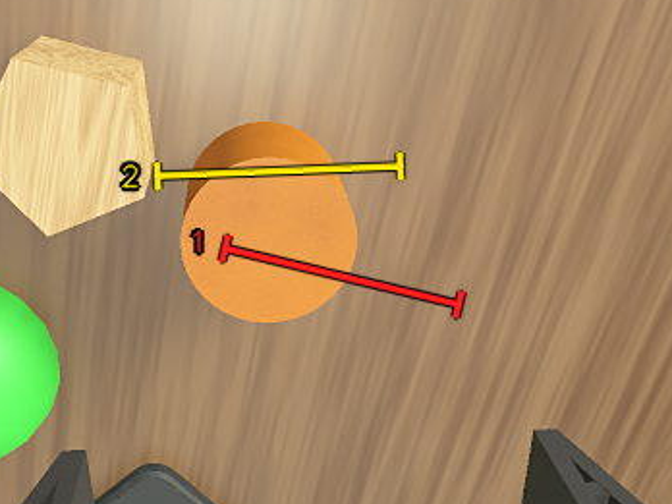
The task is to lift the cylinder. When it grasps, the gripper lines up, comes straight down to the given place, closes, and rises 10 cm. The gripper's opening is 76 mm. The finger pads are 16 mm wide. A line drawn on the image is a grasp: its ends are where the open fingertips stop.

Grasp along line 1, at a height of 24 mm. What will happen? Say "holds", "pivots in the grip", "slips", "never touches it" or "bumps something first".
bumps something first
